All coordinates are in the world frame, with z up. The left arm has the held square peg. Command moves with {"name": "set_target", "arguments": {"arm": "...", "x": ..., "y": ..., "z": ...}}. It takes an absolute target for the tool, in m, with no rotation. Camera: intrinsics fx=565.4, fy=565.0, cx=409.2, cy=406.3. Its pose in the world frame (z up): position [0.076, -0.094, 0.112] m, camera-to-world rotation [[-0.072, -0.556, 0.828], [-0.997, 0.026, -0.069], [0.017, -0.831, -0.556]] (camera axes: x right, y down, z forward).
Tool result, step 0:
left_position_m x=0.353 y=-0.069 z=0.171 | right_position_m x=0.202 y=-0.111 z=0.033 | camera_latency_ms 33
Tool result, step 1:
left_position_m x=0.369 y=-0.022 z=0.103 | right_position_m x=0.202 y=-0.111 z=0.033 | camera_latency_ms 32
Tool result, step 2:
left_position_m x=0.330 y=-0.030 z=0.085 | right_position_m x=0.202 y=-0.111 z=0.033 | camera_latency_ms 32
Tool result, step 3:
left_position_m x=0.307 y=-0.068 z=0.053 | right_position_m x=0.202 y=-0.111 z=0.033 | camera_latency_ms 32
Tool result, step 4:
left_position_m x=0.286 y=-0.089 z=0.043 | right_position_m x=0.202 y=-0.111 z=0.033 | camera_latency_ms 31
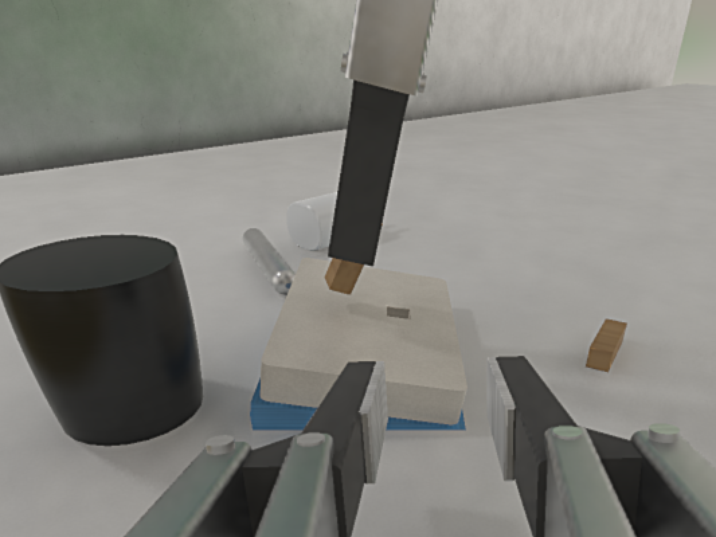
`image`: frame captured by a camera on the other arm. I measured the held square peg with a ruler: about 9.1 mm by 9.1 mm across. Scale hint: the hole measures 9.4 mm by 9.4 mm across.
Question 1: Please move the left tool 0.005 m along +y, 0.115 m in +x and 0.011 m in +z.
{"name": "set_target", "arguments": {"arm": "left", "x": 0.401, "y": -0.084, "z": 0.054}}
